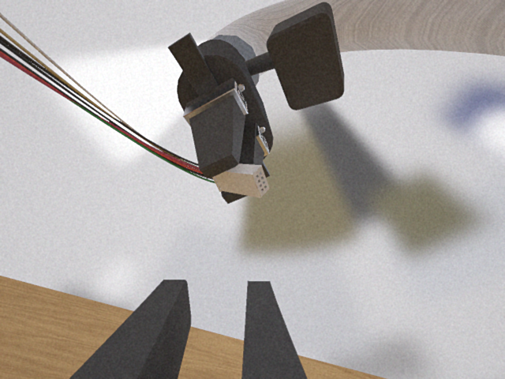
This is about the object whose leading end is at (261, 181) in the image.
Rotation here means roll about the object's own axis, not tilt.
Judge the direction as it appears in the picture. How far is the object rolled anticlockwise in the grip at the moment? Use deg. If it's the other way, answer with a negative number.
-13
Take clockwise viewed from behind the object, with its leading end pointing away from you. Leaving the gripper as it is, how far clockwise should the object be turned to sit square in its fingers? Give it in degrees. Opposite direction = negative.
+13
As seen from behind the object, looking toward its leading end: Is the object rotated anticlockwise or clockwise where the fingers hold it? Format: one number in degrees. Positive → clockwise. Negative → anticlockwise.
-13
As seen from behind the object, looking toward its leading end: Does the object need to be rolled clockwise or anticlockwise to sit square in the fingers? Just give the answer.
clockwise
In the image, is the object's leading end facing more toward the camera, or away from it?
toward
